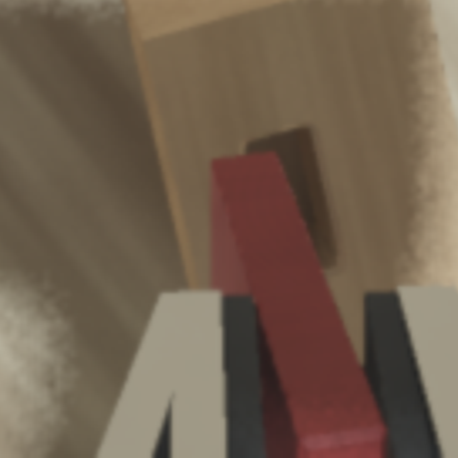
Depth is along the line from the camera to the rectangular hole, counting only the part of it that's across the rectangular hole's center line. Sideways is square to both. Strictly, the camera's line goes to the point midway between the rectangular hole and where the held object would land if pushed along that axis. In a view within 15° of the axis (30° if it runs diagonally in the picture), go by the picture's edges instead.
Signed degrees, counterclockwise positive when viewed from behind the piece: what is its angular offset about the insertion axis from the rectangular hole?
-11

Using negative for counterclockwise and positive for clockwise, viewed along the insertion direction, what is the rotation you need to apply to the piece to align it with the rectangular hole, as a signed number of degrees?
-11°

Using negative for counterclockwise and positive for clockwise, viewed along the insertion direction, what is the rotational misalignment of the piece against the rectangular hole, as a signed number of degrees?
+11°

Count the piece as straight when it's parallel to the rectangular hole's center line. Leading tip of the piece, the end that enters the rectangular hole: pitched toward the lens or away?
Toward the lens

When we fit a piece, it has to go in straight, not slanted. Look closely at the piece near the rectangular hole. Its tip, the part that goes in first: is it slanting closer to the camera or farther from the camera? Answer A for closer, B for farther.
A

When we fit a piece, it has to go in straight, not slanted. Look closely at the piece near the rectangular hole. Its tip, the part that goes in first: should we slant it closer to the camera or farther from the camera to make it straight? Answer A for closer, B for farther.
B

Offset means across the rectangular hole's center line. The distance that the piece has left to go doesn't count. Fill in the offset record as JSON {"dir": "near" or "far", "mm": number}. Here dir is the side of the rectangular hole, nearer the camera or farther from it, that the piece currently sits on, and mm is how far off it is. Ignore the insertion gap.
{"dir": "near", "mm": 6}

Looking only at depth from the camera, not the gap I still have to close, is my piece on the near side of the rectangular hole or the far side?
It's on the near side.

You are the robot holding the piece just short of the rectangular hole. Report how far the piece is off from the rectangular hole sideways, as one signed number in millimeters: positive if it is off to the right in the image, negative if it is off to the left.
-4 mm

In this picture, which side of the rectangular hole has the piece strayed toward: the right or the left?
It has strayed toward the left.
